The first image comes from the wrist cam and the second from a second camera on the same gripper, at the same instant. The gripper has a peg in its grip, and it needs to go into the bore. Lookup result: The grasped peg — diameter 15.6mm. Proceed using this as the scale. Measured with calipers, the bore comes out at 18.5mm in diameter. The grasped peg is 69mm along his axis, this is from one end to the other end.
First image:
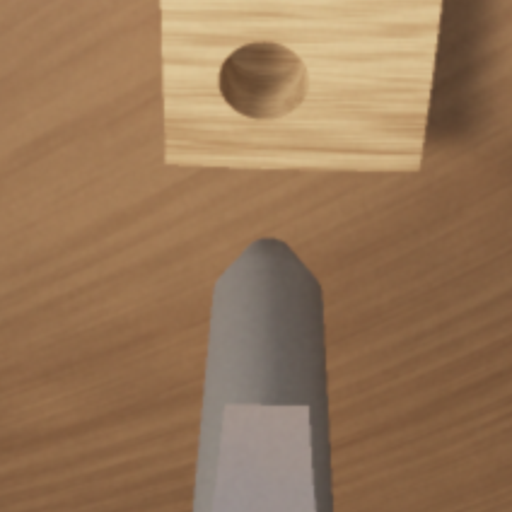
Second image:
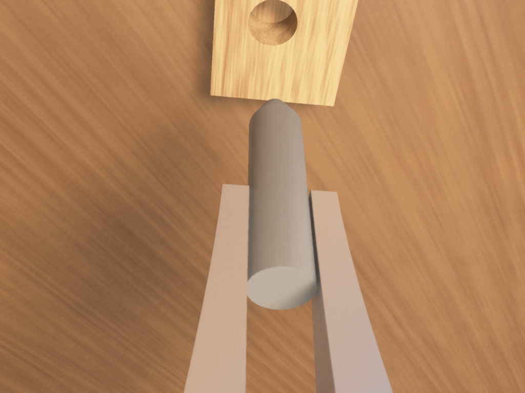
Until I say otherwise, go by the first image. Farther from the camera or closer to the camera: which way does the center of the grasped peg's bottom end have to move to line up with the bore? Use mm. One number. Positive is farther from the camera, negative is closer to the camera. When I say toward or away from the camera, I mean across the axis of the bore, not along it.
0
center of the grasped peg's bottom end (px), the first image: [268, 255]
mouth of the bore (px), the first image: [263, 81]
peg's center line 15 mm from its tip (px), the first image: [267, 325]
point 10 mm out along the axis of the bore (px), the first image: [262, 107]
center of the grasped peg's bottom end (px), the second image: [274, 108]
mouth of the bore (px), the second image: [272, 23]
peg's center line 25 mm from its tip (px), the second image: [276, 160]
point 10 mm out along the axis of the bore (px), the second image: [273, 36]
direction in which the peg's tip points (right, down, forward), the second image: [-0.01, -0.69, 0.72]
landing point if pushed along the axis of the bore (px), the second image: [272, 27]
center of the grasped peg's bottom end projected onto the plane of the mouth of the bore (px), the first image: [273, 82]
